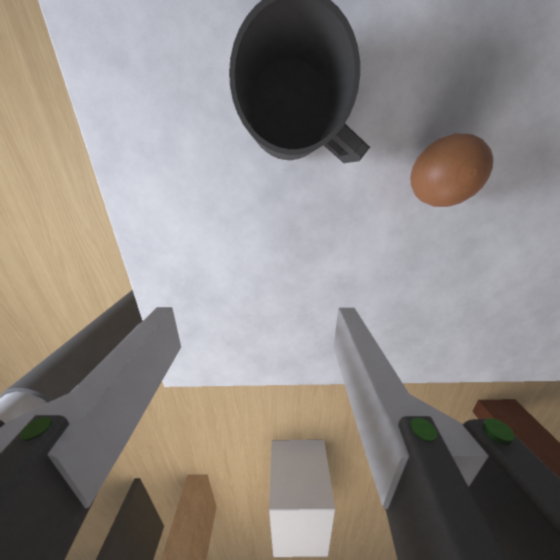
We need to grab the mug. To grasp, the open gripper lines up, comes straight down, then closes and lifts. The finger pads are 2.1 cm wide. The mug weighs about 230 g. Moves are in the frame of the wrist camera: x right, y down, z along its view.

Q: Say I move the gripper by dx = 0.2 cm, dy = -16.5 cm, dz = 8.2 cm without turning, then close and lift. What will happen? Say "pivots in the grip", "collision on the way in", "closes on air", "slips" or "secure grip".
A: secure grip

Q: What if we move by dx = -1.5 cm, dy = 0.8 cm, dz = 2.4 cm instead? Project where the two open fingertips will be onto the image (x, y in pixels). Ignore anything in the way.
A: (168, 333) and (295, 334)

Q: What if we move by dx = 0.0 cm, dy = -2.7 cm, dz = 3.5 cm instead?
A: (204, 267) and (321, 268)

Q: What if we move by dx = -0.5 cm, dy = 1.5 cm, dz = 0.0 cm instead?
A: (164, 363) and (322, 363)

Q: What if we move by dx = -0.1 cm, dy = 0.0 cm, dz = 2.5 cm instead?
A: (196, 318) and (322, 318)
